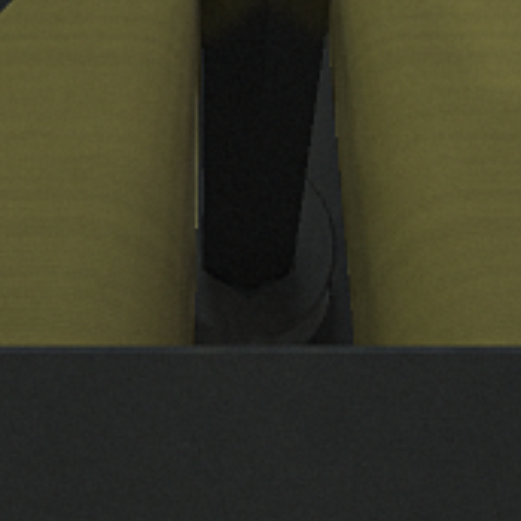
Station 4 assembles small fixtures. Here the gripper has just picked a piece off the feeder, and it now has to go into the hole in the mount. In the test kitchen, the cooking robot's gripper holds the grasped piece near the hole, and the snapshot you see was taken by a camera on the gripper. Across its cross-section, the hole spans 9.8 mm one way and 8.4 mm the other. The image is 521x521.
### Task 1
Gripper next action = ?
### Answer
It's lined up and straight, so guide it straight in.

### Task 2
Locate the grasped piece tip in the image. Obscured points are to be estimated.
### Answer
[248, 239]

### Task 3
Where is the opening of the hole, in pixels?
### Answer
[248, 242]

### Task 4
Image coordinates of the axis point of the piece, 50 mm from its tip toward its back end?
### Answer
[261, 30]

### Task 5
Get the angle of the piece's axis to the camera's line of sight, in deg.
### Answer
15°

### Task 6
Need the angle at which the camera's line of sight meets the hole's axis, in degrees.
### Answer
15°

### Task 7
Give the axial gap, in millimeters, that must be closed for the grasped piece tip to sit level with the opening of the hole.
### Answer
1.1 mm

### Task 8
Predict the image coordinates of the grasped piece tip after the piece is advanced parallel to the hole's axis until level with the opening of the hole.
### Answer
[248, 242]

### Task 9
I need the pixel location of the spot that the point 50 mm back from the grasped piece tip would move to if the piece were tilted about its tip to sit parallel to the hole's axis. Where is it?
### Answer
[255, 29]
